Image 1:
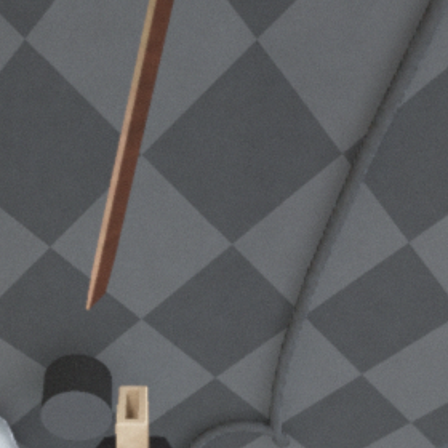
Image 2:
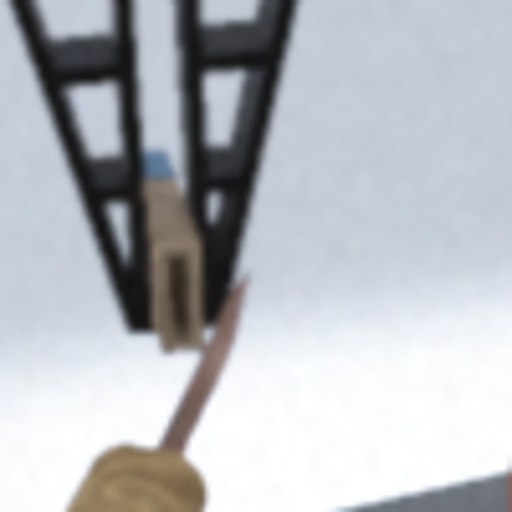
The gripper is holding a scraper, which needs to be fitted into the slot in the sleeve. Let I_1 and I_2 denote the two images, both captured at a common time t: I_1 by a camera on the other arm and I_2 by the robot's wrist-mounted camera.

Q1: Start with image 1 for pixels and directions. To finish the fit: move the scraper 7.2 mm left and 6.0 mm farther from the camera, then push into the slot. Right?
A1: Not yet. That move goes the wrong way. Tilt the scraper's tail end 14° left, pivoting on its tip. Turn it 14° counterclockwise, as seen from its tail end. Shift the scraper 7.2 mm right and 6.0 mm farther from the camera. Then guide it straight in.
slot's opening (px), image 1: [132, 403]
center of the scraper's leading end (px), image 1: [96, 300]
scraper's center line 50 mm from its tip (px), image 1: [157, 20]
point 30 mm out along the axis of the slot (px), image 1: [130, 282]
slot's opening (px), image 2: [180, 299]
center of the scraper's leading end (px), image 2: [240, 308]
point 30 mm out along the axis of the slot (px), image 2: [196, 358]
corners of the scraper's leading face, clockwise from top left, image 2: [246, 272], [249, 272], [234, 344], [231, 343]
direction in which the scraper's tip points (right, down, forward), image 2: [0.23, -0.44, 0.87]
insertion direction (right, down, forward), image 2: [-0.02, -0.43, 0.90]
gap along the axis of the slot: 28.2 mm
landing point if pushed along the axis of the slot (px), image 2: [221, 256]
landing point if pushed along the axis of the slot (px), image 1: [102, 417]

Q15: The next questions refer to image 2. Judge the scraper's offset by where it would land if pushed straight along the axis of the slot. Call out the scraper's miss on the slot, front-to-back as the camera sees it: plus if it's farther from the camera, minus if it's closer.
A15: -4.6 mm

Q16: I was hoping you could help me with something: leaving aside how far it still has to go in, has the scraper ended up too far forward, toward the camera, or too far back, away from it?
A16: forward

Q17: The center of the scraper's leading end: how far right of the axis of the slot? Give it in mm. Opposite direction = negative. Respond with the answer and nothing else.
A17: 8.2

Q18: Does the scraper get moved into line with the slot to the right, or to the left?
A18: left
